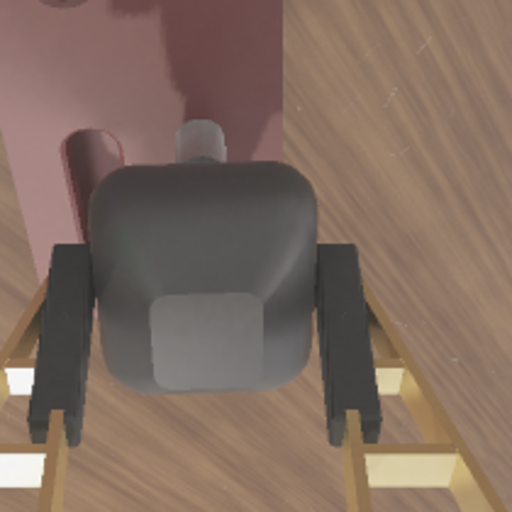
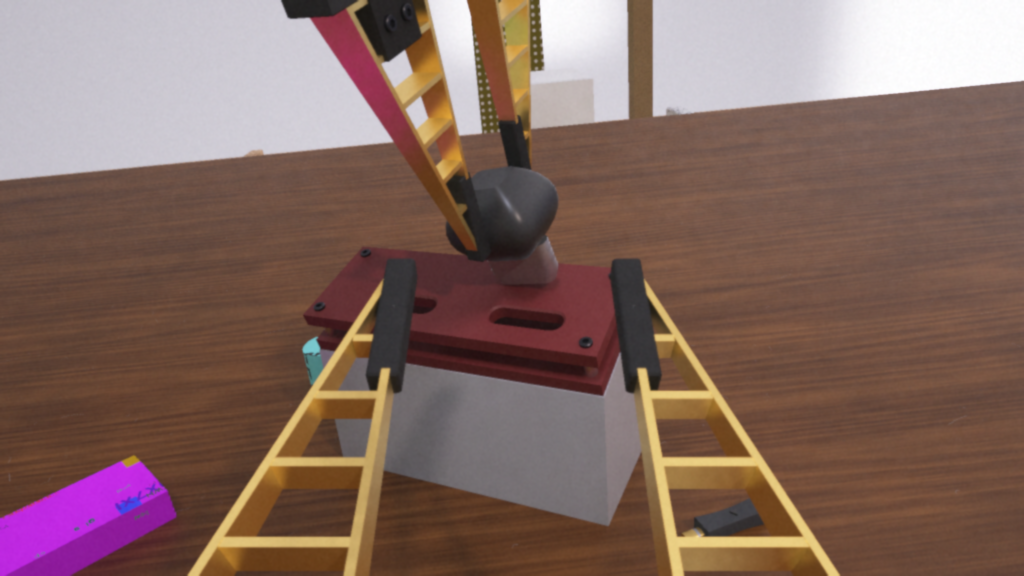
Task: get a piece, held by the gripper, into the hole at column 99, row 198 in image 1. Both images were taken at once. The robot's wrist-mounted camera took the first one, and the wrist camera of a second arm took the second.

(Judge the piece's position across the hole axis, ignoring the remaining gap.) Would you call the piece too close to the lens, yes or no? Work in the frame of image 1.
Yes
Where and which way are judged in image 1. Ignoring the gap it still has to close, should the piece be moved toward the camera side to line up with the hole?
No
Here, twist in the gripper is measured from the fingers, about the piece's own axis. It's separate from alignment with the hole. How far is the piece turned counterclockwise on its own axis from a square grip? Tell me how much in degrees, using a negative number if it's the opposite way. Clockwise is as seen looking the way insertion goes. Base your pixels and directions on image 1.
+1
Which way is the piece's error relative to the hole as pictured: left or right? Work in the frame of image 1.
Right
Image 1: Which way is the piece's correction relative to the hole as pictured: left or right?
Left
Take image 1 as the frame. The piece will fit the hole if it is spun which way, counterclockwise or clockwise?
counterclockwise
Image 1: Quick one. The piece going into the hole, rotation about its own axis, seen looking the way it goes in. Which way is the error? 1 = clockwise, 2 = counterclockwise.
1
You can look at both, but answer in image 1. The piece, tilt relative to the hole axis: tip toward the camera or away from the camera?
Away
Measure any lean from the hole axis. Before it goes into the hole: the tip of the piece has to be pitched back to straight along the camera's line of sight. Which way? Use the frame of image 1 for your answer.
Toward the lens
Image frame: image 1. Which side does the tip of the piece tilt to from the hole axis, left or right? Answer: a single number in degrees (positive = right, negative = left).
0
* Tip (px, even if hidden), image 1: [201, 181]
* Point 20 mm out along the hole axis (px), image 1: [91, 275]
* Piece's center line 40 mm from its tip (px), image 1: [206, 316]
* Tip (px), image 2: [529, 278]
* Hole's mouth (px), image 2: [525, 317]
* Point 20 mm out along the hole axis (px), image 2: [515, 276]
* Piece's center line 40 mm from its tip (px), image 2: [493, 193]
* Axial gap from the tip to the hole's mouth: 2.9 mm
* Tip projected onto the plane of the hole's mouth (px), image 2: [530, 284]
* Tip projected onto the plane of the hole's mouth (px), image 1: [201, 171]
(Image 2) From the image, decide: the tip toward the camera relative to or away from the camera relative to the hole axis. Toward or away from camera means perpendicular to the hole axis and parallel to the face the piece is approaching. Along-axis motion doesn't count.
Away
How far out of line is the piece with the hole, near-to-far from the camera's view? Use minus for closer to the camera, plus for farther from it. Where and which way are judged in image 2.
+19.3 mm
